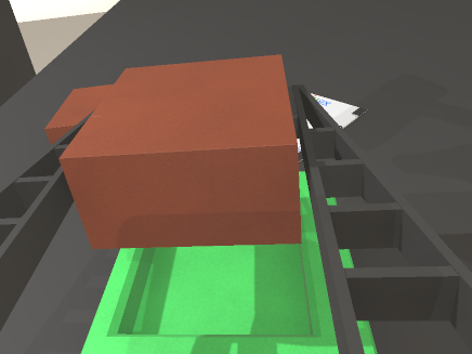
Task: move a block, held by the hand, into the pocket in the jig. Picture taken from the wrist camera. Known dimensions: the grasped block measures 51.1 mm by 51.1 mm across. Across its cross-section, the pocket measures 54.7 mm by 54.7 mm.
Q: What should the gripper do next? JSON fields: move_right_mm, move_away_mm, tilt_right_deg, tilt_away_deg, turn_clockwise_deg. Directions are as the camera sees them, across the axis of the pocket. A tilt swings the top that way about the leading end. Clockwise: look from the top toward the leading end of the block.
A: {"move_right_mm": 0.4, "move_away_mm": 1.2, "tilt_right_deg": 0, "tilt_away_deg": 0, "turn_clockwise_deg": 0}

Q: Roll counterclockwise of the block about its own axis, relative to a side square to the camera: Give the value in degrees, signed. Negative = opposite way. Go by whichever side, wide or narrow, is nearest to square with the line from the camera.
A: -12

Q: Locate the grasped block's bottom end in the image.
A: x=204, y=179

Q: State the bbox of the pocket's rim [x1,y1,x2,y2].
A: [115, 192, 312, 329]

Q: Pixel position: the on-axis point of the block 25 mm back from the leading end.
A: x=191, y=105

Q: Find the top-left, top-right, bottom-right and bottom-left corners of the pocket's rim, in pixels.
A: x=156, y=198, x=293, y=192, x=312, y=329, x=115, y=329

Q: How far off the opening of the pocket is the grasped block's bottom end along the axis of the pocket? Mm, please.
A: 31 mm

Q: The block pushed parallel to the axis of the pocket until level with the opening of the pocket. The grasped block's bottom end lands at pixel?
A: x=217, y=253

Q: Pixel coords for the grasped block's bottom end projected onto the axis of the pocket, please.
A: x=205, y=176

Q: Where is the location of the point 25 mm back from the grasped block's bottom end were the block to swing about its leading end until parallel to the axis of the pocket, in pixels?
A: x=191, y=105
